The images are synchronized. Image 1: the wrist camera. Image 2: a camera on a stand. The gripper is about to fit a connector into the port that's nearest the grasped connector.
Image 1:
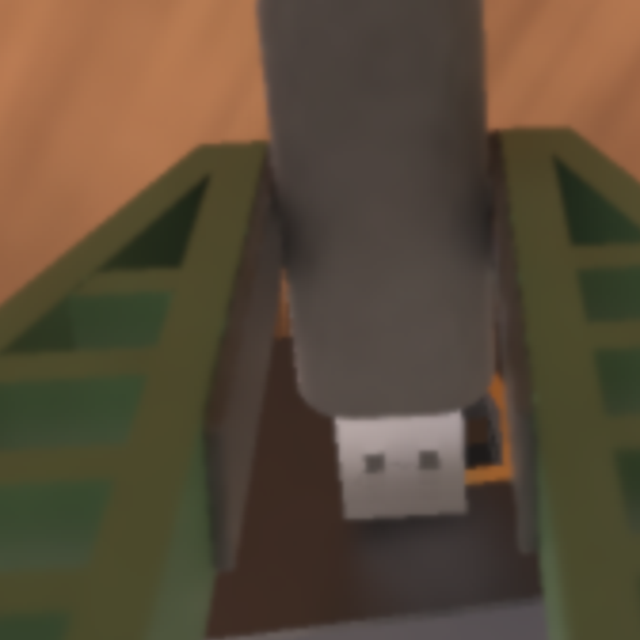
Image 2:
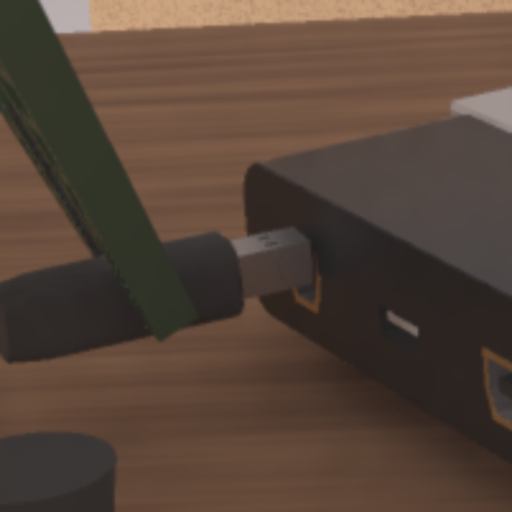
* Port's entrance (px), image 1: (440, 428)

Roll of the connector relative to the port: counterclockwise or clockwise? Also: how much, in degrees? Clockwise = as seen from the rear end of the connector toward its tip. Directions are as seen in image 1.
Counterclockwise, 0.4°

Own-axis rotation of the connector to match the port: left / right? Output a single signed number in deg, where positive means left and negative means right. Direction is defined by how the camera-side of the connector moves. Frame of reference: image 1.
0.4
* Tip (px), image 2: (305, 255)
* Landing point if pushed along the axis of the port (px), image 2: (309, 254)

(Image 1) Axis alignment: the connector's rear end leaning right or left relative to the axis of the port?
Right

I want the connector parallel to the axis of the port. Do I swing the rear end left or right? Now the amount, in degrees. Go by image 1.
Left, 7.6°
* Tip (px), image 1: (405, 474)
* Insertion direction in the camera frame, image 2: [0.85, -0.15, 0.50]
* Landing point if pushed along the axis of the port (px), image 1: (407, 480)
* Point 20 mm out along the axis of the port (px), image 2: (185, 306)
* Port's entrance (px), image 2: (304, 276)
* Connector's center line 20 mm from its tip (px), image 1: (390, 262)
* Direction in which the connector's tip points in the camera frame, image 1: [0.02, 0.83, 0.55]
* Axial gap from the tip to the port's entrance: 0.7 mm
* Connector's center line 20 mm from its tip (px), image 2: (180, 284)
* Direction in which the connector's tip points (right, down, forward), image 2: [0.91, -0.15, 0.38]

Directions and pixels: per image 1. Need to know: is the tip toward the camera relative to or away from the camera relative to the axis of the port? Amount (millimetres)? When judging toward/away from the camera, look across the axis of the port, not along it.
Toward, 3.5 mm
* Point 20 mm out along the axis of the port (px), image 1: (388, 227)

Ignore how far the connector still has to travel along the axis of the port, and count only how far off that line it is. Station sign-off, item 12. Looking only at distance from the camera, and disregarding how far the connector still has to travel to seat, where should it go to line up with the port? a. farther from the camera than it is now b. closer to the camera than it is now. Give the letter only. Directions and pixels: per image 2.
a
